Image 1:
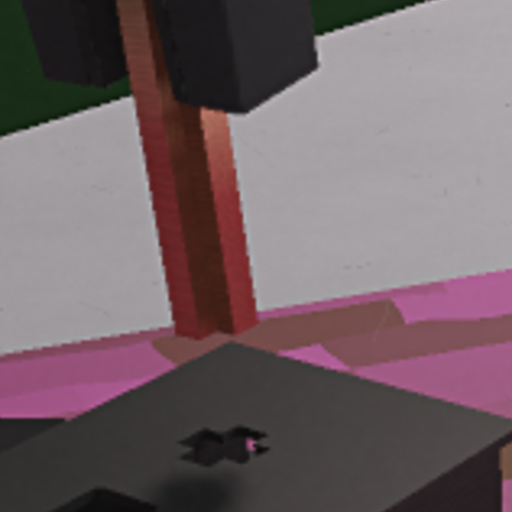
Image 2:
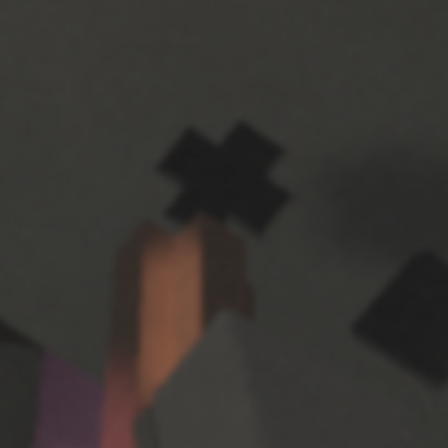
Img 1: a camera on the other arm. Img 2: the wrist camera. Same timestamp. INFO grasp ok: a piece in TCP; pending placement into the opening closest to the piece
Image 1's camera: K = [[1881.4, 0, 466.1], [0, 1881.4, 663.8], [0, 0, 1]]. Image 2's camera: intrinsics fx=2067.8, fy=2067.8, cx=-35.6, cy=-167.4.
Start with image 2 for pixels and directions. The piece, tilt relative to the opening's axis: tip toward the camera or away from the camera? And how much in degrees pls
toward, 3°
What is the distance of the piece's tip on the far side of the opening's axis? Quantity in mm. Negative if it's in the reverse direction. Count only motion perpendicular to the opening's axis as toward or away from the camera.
0
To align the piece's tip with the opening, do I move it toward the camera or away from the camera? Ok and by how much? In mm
0 mm
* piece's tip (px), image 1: (216, 322)
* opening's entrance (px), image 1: (223, 446)
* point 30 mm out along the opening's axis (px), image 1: (202, 250)
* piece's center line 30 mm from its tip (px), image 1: (182, 115)
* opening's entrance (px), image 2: (225, 184)
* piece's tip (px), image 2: (183, 270)
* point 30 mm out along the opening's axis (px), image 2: (226, 346)
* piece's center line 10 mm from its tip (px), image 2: (183, 333)
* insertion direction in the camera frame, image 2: [0.12, -0.30, 0.95]
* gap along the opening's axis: 18 mm
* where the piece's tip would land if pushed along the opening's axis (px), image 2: (186, 181)
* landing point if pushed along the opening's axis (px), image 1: (228, 434)
